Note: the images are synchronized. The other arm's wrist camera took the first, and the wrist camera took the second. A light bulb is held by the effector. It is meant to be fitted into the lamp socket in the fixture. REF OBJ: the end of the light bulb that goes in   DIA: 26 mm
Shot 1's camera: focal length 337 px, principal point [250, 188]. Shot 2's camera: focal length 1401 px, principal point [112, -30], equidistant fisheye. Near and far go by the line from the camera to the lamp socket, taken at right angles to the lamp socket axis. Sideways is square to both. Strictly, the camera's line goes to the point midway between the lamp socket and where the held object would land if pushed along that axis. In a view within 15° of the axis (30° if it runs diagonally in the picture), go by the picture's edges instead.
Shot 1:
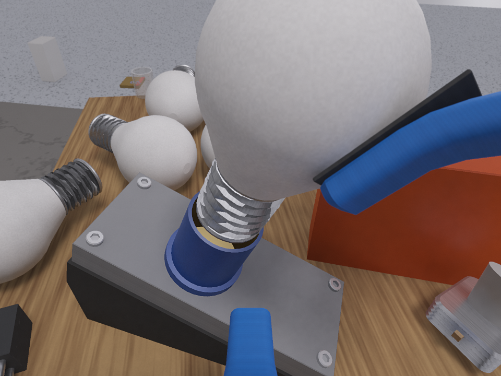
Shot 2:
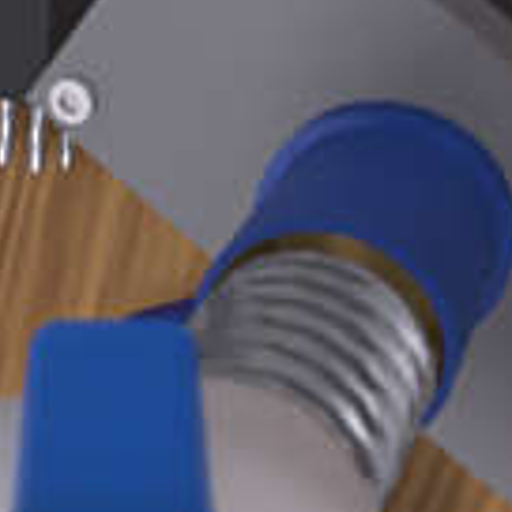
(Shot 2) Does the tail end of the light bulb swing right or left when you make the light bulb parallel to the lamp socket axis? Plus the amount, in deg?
0°

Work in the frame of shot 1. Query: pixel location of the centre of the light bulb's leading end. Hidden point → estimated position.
[229, 213]

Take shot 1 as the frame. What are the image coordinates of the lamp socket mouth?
[227, 217]

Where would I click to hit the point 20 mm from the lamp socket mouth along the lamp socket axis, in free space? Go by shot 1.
[247, 181]

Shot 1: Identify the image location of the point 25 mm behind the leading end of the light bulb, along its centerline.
[255, 168]

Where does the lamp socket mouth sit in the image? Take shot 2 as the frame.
[322, 343]

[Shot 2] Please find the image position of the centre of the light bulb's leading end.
[317, 353]

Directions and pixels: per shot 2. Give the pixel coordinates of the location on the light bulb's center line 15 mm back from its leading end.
[270, 432]

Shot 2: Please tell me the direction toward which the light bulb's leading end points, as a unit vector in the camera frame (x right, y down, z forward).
[0.41, -0.28, 0.87]

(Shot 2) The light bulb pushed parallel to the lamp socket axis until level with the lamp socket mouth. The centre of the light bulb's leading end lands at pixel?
[323, 343]

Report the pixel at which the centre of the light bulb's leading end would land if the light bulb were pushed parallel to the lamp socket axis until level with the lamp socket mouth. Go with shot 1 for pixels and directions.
[227, 217]
